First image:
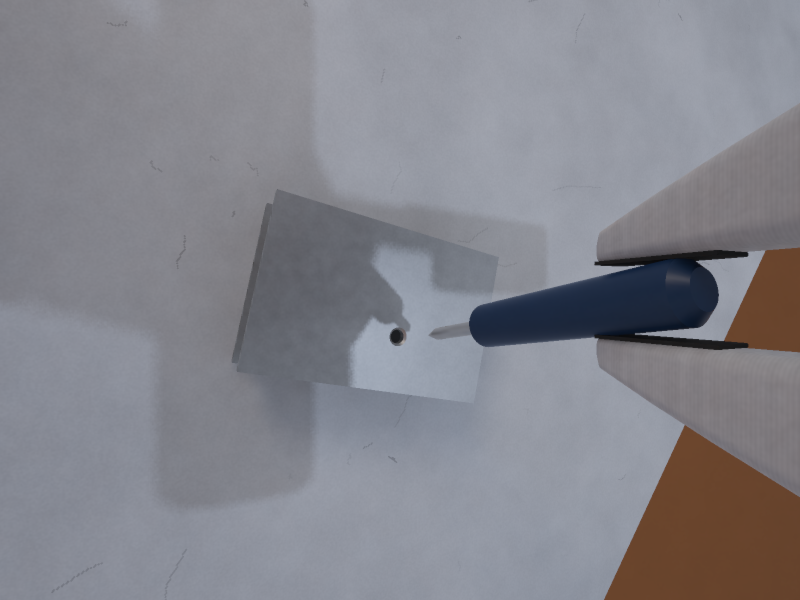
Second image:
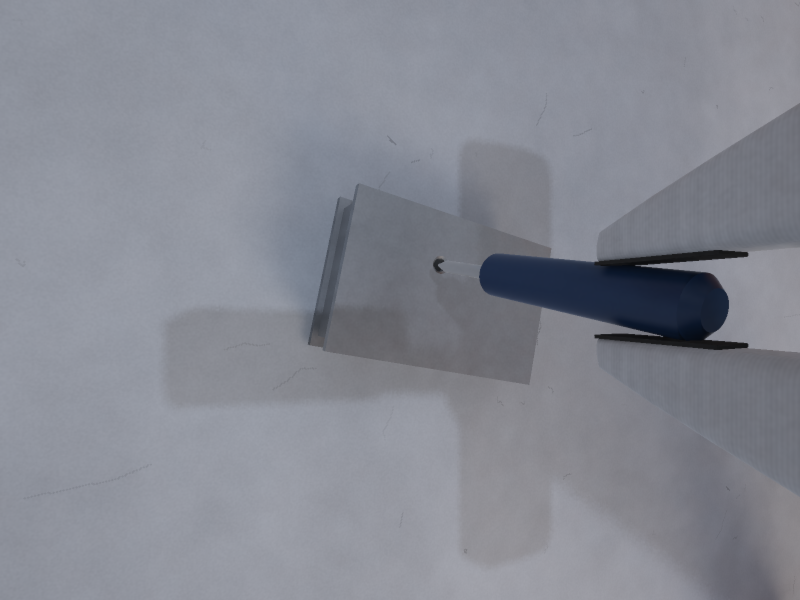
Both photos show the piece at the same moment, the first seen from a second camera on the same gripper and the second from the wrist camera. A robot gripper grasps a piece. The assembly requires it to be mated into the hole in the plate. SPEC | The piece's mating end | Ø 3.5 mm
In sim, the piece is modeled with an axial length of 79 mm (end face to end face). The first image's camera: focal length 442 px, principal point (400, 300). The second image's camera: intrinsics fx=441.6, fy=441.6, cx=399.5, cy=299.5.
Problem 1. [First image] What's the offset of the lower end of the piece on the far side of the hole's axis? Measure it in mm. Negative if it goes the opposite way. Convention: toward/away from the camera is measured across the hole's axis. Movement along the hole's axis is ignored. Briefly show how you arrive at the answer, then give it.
The first image: leading end at (429, 335), hole at (398, 336)
The second image: leading end at (438, 265), hole at (440, 264)
Let g be the gap along the axis, d the offset away from the first image's camera, and s the offset downward in the first image
s ≈ -2.0 mm
In the first image it looks 9.0 mm out along the axis: 0.42 g + 0.91 d + 0.02 s = 9.0
In the second image it looks -0.7 mm out along the axis: 0.51 g - 0.81 d + 0.29 s = -0.7
Solving: g = 9.0 mm, d = 5.8 mm
Answer: 5.8

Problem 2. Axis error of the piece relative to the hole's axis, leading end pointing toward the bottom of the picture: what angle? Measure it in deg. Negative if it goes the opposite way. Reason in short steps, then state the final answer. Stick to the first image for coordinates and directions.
Leading end at (429, 335)
50 mm back along its center line: (552, 314)
If it were straight, that would be at (553, 353)
The difference has a component of 38.5 px toward the top of the picture
At about 5.15 px/mm, that's 38.5 / 5.15 = 7.5 mm
Its rear end leans asin(7.5 / 50) = 9° that way, so its leading end points toward the bottom of the picture
Answer: 9

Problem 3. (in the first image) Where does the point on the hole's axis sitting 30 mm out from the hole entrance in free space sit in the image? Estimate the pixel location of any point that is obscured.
(448, 345)

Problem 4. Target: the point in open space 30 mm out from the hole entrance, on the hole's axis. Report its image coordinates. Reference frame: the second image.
(498, 256)

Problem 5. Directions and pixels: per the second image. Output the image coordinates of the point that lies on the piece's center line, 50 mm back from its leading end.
(562, 285)

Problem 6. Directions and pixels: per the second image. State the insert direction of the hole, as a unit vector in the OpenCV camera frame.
[-0.42, 0.00, 0.91]

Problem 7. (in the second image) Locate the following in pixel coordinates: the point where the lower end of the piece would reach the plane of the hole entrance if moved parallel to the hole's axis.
(424, 267)

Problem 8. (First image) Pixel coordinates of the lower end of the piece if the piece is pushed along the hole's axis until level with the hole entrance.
(415, 333)
